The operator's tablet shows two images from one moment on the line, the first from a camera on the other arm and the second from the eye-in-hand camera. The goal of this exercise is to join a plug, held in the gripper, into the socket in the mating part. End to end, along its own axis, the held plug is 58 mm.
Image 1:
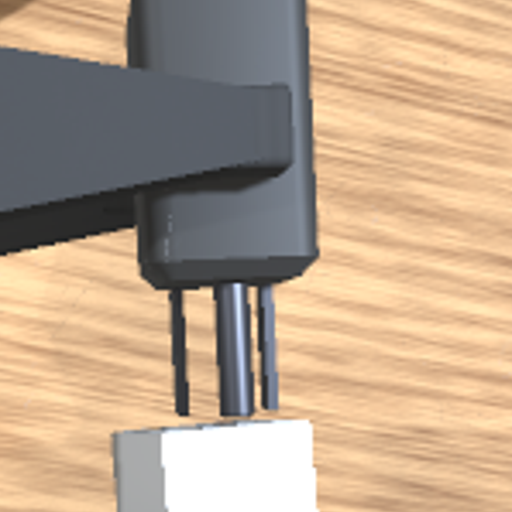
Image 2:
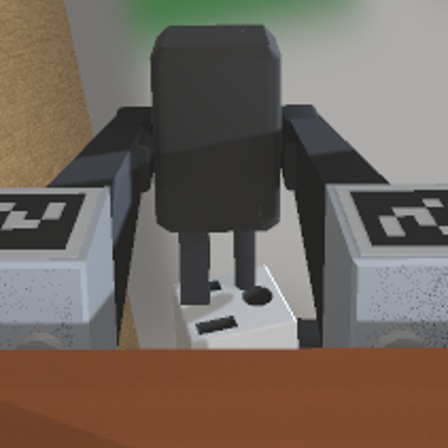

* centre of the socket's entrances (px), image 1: (205, 425)
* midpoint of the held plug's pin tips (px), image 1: (231, 415)
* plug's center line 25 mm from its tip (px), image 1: (222, 235)
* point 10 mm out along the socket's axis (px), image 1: (199, 352)
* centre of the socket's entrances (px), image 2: (231, 301)
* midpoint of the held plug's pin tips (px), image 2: (218, 285)
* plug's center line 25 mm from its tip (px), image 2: (217, 182)
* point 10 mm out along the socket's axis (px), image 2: (229, 260)
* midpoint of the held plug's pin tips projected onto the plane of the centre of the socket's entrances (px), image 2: (219, 289)
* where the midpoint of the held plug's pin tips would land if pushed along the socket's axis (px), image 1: (232, 422)
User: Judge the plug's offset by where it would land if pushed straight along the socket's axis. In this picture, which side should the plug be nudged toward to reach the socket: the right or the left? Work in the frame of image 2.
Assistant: It should be nudged toward the right.
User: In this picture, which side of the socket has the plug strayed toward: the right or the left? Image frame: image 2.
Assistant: It has strayed toward the left.
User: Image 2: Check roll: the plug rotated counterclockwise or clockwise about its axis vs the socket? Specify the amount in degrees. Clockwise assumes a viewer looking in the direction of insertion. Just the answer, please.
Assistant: 14° clockwise
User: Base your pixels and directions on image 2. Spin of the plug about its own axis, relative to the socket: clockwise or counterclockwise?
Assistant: clockwise
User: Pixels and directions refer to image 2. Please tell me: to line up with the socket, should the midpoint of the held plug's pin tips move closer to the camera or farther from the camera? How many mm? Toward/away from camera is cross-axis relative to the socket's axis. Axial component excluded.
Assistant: 4 mm closer
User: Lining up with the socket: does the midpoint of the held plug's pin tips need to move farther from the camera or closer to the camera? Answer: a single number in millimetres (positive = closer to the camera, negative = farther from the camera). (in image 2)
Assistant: 4
